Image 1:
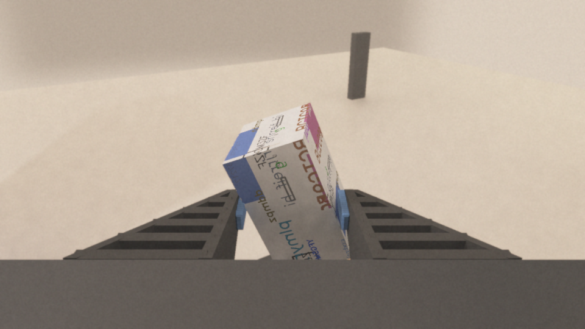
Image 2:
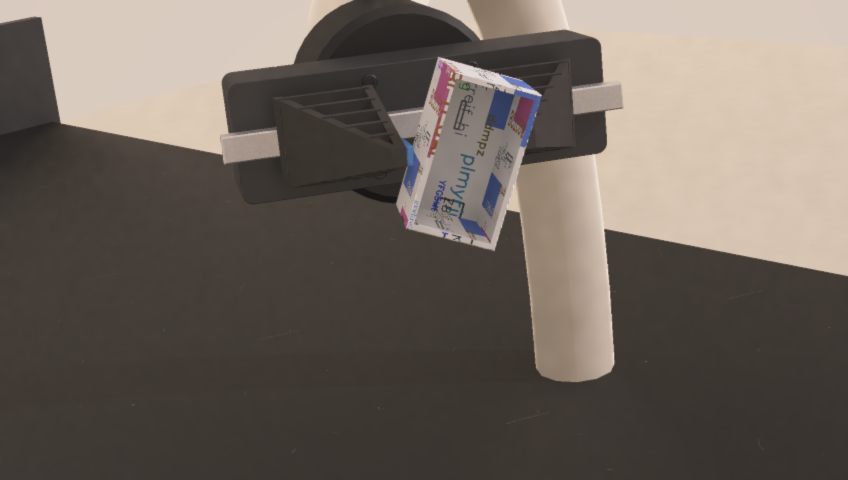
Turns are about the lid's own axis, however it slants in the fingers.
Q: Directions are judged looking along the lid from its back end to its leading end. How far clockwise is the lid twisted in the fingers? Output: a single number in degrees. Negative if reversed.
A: -22
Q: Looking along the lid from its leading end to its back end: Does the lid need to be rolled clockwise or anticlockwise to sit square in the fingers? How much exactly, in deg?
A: Anticlockwise, 22 degrees
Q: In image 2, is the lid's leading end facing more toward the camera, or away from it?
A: Toward
